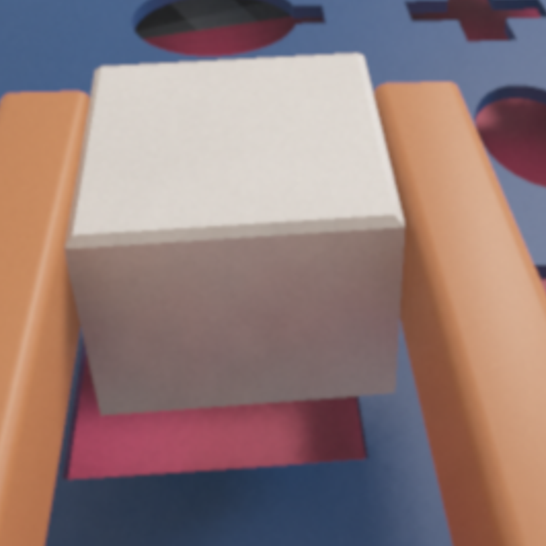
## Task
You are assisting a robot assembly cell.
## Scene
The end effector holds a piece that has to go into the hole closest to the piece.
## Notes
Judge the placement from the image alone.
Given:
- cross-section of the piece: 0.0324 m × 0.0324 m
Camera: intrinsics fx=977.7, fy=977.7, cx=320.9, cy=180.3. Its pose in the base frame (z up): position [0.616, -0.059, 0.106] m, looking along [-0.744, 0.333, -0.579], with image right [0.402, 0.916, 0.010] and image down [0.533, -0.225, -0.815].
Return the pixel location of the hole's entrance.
(216, 358)

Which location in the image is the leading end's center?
(245, 305)

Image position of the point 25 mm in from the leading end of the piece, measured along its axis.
(233, 141)

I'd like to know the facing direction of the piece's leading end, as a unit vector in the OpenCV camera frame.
[0.01, 0.79, 0.61]

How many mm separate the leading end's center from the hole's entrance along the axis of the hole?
9 mm

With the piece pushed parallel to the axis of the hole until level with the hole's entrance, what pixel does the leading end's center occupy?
(248, 355)

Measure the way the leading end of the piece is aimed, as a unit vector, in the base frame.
[-0.03, 0.03, -1.00]

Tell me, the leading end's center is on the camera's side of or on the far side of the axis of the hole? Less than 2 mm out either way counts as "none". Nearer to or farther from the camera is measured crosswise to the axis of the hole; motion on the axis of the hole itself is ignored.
none

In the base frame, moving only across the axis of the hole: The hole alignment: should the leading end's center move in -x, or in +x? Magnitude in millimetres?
-x, 1 mm

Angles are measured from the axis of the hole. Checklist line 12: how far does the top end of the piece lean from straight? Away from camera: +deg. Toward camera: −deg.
-2°

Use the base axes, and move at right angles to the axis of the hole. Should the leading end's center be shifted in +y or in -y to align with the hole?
-y

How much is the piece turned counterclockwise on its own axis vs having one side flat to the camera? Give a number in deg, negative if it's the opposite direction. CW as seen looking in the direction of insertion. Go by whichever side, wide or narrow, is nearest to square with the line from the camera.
-1

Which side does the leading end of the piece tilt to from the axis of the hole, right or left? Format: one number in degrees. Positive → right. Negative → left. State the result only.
1

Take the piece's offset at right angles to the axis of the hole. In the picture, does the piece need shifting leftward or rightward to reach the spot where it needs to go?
It needs shifting leftward.

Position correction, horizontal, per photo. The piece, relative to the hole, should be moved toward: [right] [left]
Left

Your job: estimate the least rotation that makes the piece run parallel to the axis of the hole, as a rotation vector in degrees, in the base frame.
[-2, -2, 0]
